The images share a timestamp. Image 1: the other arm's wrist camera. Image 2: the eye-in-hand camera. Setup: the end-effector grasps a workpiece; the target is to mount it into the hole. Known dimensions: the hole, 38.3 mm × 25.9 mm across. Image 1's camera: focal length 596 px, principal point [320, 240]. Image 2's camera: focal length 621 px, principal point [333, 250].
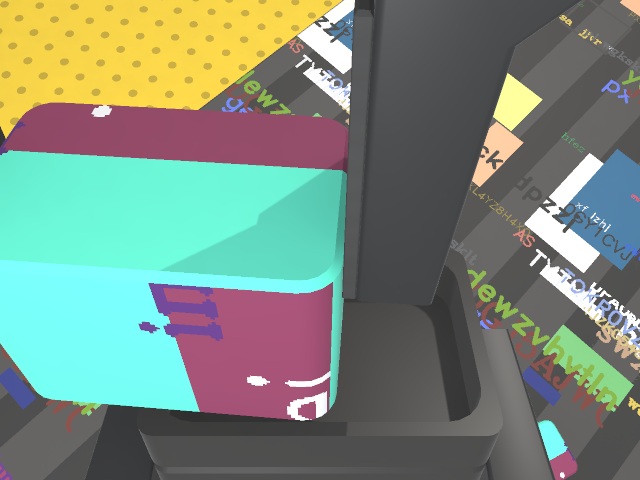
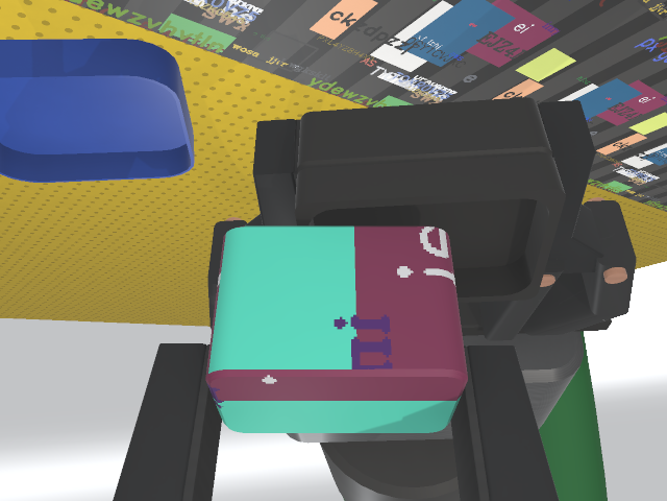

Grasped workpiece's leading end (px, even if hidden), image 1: [199, 325]
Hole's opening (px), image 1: [319, 329]
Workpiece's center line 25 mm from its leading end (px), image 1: [161, 181]
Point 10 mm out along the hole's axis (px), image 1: [319, 278]
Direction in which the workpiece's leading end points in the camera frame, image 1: [0.00, 0.66, 0.75]
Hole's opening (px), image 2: [425, 256]
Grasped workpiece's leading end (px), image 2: [336, 265]
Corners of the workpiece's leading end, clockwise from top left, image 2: [226, 226], [446, 225], [429, 298], [243, 298]
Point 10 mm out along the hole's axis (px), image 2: [431, 304]
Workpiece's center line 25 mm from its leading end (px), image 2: [336, 405]
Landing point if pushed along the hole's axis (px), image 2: [336, 260]
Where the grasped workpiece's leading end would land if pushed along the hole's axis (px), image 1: [200, 330]
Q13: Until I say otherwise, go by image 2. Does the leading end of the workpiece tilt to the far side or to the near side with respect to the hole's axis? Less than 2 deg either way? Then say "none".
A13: Near side
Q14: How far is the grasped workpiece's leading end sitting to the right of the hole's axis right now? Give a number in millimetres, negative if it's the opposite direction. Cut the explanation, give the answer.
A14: -15
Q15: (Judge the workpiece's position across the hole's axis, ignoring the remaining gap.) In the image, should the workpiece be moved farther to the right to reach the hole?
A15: Yes
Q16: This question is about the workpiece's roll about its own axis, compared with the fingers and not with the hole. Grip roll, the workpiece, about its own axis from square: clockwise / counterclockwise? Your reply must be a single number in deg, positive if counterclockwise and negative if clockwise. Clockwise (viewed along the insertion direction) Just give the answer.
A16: 0.0
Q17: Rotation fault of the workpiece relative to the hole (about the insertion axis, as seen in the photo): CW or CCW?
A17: CW
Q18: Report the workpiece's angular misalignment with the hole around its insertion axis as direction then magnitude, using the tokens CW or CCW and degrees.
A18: CW 5.0
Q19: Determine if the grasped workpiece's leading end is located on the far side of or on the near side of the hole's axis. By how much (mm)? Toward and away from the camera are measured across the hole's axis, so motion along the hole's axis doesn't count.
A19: 0 mm
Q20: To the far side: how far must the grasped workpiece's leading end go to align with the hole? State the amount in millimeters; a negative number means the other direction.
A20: 0
